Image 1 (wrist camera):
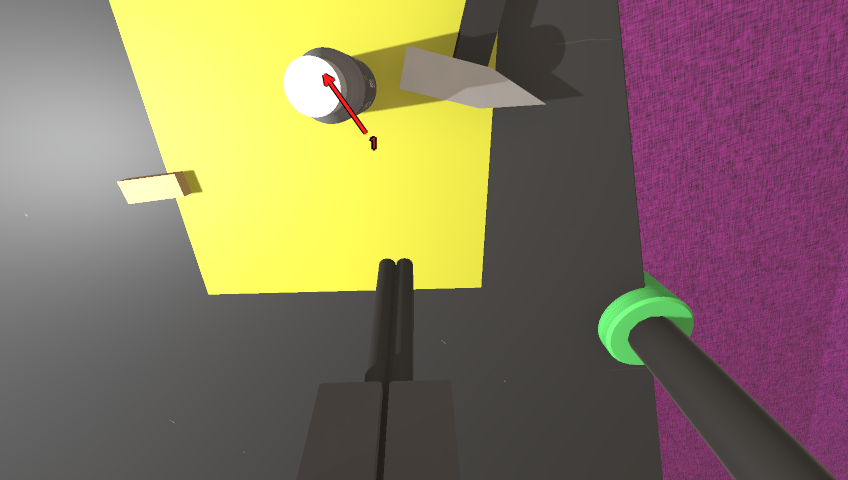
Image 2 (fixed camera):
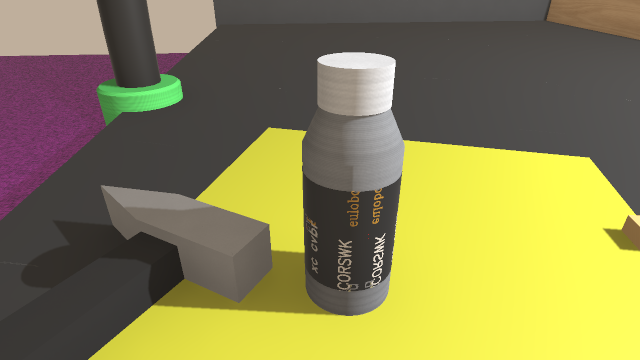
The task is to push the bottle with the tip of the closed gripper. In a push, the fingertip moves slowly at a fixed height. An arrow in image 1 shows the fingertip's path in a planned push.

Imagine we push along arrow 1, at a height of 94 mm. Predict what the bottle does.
It starts to tip over.
